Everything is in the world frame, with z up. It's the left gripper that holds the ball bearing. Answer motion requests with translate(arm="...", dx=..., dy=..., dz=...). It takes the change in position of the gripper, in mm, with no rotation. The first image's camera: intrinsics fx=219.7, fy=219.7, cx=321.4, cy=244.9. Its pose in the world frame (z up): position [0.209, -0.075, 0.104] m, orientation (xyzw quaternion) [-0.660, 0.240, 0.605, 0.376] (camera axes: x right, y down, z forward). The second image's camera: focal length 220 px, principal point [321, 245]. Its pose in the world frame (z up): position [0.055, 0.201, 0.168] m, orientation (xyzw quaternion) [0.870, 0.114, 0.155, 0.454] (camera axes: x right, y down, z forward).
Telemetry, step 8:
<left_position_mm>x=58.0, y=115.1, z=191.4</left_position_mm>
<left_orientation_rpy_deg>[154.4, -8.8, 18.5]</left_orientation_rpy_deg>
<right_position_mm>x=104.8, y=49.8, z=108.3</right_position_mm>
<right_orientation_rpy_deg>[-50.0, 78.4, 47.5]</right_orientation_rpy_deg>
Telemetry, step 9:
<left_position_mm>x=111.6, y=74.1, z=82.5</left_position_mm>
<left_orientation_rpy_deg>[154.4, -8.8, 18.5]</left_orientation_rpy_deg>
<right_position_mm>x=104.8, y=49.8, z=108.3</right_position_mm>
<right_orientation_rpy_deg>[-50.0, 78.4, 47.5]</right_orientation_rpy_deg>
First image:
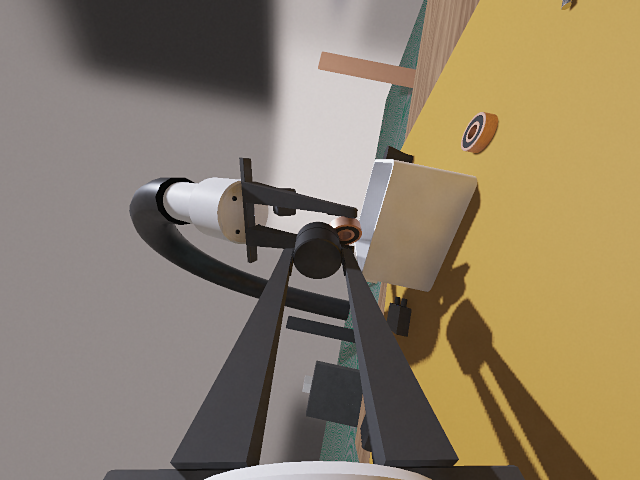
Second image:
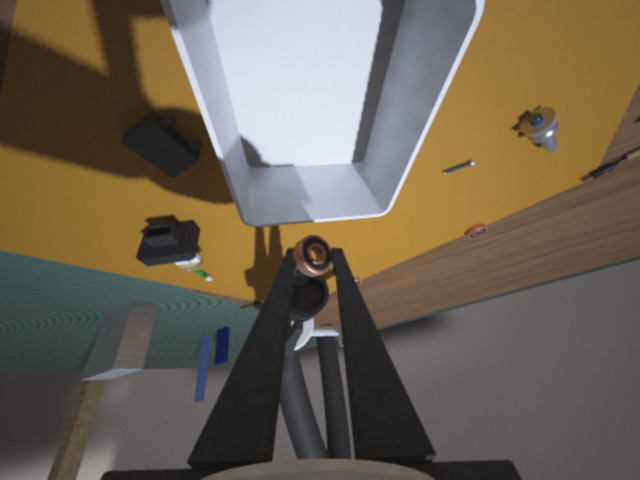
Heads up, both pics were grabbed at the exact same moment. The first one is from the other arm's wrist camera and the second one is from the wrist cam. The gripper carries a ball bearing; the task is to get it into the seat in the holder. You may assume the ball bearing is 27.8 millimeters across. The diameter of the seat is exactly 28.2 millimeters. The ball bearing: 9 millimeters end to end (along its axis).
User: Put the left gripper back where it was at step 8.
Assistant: translate(arm="left", dx=-53.6, dy=41.0, dz=108.9)
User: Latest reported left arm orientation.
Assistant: [154.4, -8.8, 18.5]
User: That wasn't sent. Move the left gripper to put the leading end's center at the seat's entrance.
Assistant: translate(arm="left", dx=-3.2, dy=-11.0, dz=20.9)
